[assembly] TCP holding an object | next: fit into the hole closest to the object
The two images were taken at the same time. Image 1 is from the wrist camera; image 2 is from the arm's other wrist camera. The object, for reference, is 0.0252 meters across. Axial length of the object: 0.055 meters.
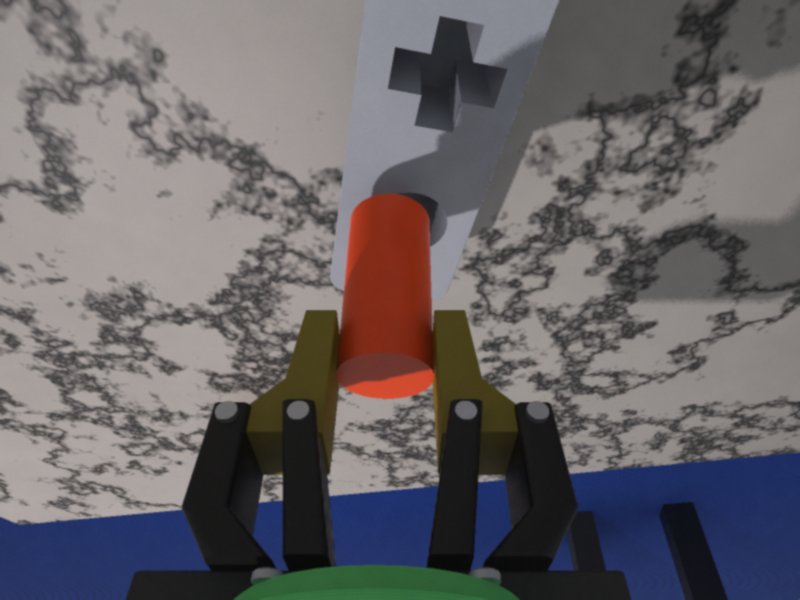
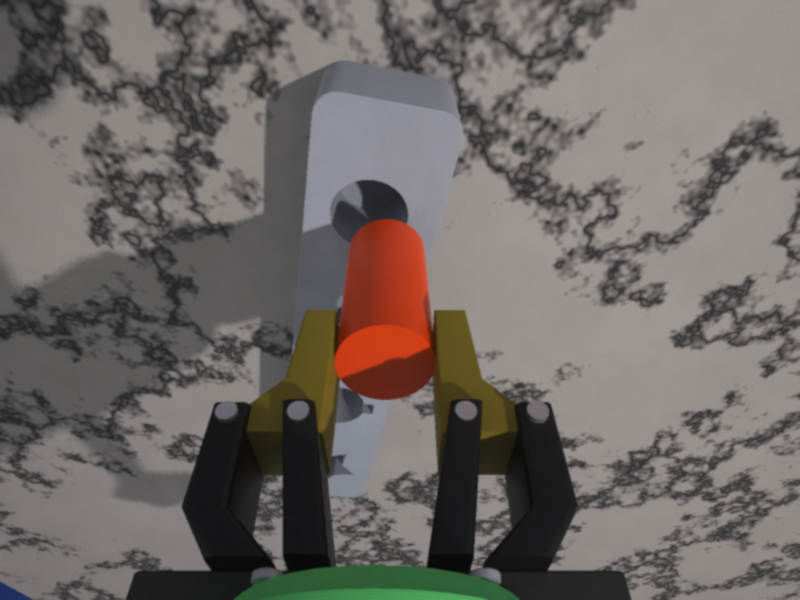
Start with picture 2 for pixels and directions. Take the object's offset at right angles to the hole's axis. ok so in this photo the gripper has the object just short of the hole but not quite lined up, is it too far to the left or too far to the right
too far to the right
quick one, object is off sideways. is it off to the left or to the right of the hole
to the right
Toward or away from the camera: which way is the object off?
Away from the camera
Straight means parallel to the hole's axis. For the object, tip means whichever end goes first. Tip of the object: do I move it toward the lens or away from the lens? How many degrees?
Toward the lens, 5.1°
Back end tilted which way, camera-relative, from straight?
Toward the camera.
